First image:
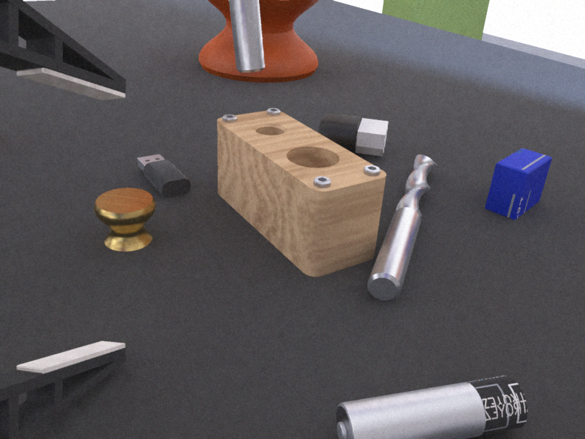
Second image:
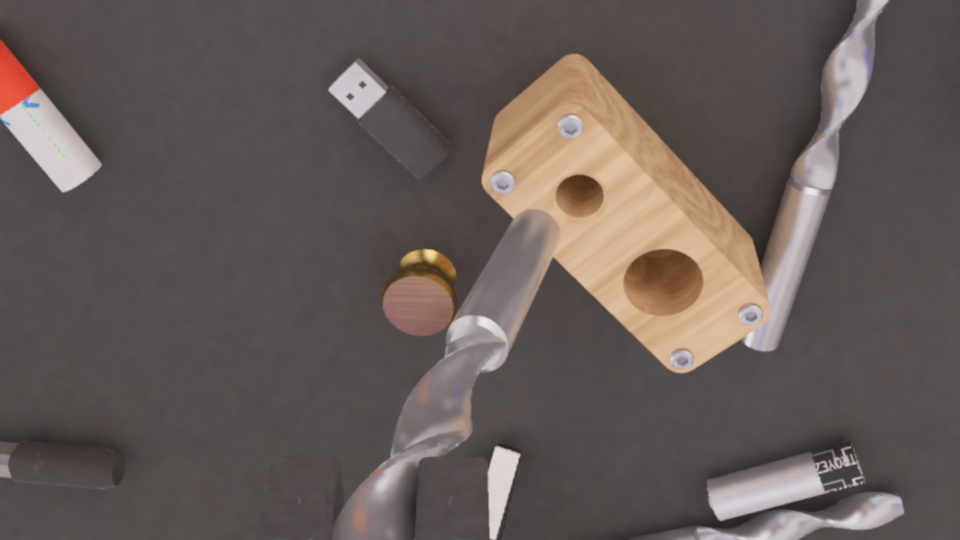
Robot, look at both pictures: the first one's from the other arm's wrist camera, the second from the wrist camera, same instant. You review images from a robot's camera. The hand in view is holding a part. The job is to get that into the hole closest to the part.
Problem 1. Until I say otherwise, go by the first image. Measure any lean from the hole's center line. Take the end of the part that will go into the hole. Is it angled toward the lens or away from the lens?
Toward the lens
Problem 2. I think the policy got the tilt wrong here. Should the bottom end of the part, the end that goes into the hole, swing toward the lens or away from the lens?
away
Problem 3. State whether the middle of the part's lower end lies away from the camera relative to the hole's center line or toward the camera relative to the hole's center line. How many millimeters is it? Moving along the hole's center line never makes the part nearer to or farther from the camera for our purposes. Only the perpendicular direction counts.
Away, 5 mm
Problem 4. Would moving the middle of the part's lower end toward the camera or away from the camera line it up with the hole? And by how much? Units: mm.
Toward, 5 mm
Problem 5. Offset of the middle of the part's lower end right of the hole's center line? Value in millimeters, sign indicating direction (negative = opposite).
-9
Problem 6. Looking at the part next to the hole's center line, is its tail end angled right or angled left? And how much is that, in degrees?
Left, 7.2°
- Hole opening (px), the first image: [269, 129]
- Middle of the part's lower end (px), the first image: [250, 70]
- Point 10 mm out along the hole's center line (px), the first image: [270, 107]
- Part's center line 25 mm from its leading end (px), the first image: [244, 9]
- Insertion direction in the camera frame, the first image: [-0.06, 0.87, 0.49]
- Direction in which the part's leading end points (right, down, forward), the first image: [0.07, 0.92, 0.37]
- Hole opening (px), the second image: [579, 198]
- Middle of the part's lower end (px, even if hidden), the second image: [536, 230]
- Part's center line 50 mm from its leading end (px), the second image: [484, 330]
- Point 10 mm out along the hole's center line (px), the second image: [578, 216]
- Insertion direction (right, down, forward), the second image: [0.10, -0.52, 0.85]
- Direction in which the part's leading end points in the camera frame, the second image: [0.25, -0.42, 0.87]
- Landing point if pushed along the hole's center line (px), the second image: [540, 185]
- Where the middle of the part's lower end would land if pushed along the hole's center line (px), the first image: [249, 124]
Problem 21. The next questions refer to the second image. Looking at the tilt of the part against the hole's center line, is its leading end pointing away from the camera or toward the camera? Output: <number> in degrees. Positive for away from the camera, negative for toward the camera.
5.6
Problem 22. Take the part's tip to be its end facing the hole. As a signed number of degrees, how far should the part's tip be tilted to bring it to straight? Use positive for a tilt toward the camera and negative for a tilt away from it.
+5.6°
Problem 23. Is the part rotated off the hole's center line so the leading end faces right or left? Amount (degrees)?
Right, 8.9°
